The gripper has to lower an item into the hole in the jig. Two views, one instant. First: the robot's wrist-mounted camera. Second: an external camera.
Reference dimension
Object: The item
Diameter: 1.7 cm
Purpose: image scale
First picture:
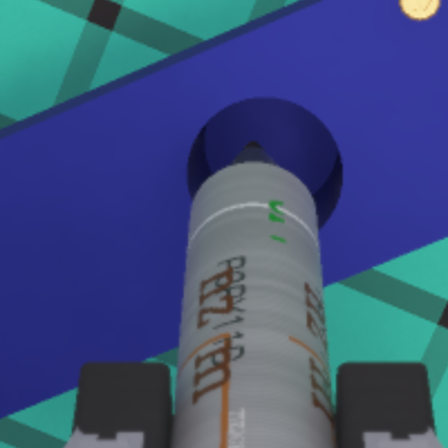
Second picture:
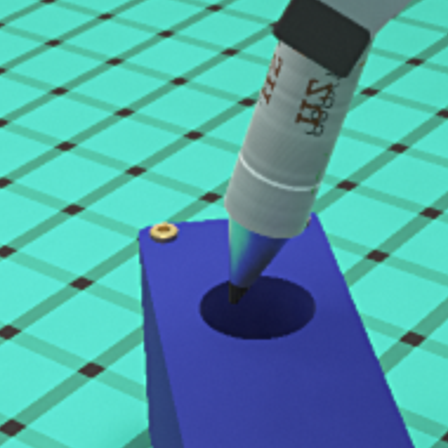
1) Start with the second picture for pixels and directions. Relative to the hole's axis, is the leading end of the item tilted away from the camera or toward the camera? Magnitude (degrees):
away, 2 deg

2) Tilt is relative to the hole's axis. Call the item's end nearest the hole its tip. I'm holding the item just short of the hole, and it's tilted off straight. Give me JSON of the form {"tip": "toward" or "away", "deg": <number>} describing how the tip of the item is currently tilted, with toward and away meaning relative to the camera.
{"tip": "away", "deg": 2}

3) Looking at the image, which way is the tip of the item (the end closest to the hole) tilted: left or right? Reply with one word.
left

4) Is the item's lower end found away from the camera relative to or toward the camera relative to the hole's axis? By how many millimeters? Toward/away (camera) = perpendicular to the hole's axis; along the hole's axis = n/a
0 mm

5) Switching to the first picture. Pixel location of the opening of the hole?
[264, 174]

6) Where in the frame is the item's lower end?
[253, 145]

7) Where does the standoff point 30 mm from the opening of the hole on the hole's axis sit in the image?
[256, 213]

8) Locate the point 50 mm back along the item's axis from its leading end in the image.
[253, 338]

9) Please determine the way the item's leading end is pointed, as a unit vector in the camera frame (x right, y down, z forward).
[0.00, -0.45, 0.89]

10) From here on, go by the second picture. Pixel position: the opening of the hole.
[257, 306]

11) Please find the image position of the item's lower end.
[232, 302]

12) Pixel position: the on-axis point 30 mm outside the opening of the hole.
[254, 175]

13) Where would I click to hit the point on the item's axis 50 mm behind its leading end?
[307, 91]

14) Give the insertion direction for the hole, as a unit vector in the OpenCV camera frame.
[0.04, 0.93, 0.36]

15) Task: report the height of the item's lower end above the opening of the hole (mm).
2 mm

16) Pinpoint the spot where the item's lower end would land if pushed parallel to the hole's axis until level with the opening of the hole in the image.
[233, 308]

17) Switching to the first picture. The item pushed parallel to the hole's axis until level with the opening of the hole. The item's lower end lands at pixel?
[253, 144]

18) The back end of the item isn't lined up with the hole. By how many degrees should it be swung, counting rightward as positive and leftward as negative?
-2°

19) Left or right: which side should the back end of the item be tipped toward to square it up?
Left
